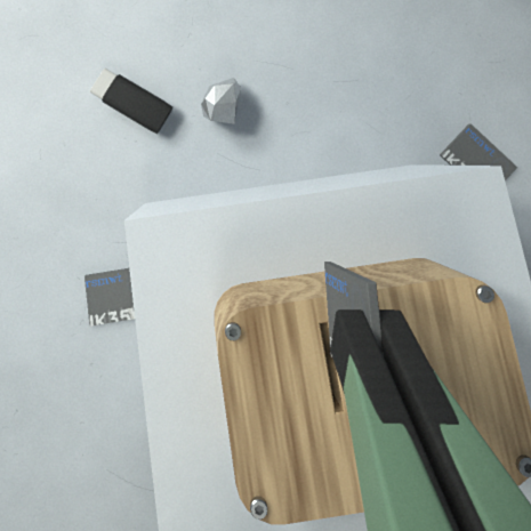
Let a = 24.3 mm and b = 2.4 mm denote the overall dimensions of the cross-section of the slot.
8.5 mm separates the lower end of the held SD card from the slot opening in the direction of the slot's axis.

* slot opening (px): (331, 367)
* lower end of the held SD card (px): (330, 307)
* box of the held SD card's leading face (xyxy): [323, 261, 338, 355]
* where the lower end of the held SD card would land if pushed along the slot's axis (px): (321, 297)
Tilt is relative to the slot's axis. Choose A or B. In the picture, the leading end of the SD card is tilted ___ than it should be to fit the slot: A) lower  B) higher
A
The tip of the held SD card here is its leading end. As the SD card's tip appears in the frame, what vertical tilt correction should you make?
Tip tilted up
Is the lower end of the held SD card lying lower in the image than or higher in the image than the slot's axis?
higher
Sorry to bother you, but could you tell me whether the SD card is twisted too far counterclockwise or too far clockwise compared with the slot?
Clockwise
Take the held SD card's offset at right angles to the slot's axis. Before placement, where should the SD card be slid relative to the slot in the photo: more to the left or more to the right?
It should be slid more to the right.
